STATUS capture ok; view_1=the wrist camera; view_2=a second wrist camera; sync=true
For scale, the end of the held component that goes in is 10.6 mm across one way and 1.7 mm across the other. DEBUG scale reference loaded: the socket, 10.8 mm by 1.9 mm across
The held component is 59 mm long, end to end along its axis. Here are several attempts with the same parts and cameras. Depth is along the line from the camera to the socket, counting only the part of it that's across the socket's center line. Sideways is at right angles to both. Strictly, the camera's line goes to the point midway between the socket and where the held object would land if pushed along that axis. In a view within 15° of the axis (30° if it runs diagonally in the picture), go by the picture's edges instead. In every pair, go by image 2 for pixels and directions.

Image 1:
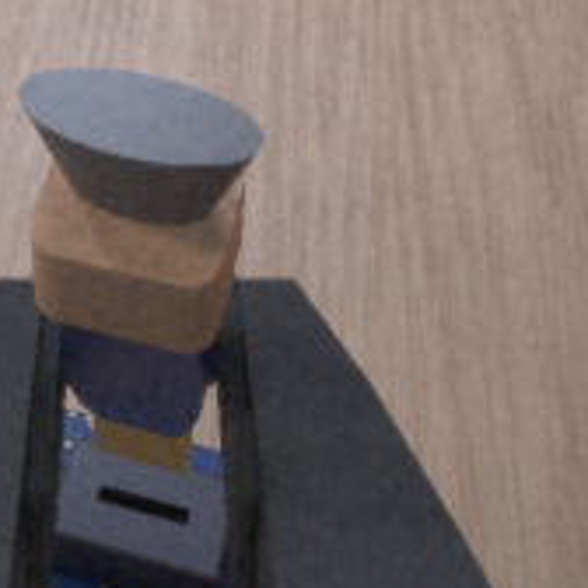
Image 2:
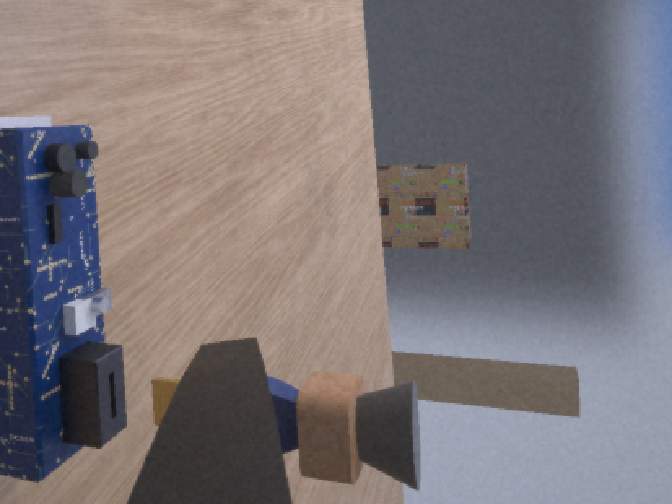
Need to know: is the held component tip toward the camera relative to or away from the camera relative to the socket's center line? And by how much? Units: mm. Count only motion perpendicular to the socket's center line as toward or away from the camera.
0.0 mm
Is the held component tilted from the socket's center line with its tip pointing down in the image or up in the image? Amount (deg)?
0°
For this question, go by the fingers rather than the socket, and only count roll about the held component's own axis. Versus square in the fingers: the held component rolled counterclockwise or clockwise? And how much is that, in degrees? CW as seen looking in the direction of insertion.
16° clockwise
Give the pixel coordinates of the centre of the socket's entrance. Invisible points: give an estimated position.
(112,395)

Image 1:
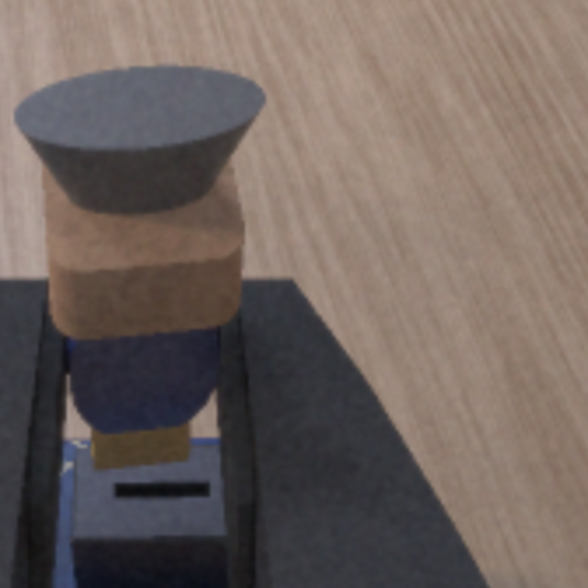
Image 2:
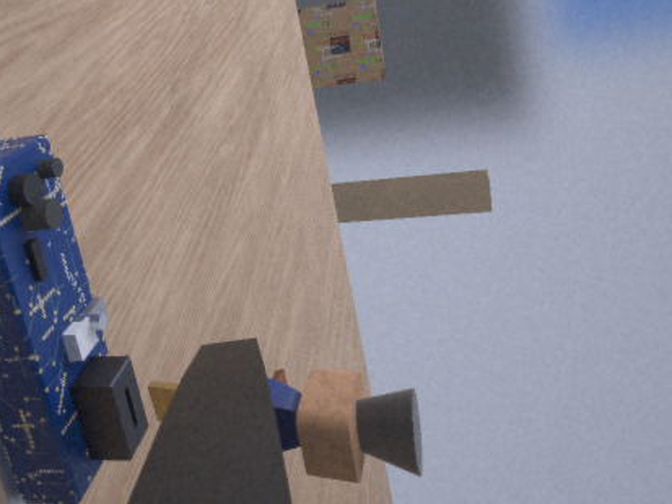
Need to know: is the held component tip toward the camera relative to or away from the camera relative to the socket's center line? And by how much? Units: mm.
1.8 mm toward
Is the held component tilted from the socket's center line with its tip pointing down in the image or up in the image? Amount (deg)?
5° up
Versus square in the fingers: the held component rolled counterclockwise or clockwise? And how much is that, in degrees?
6° counterclockwise
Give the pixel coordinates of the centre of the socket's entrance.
(131,407)
